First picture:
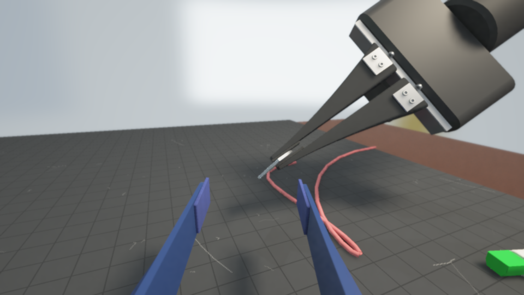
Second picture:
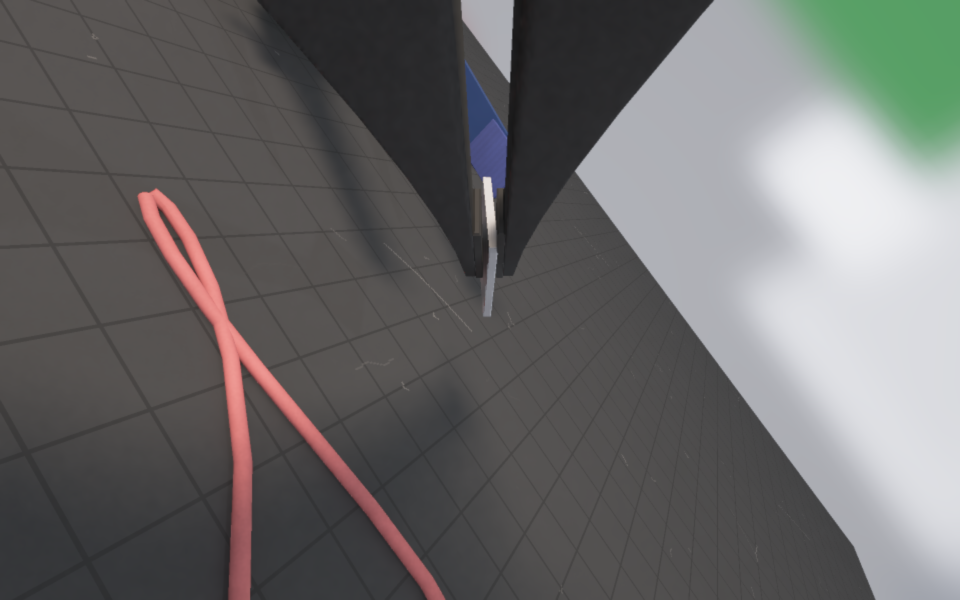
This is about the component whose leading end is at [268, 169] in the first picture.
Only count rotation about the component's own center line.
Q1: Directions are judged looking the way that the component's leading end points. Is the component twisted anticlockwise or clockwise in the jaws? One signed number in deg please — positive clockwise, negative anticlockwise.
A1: +5

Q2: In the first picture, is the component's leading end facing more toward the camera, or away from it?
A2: Toward
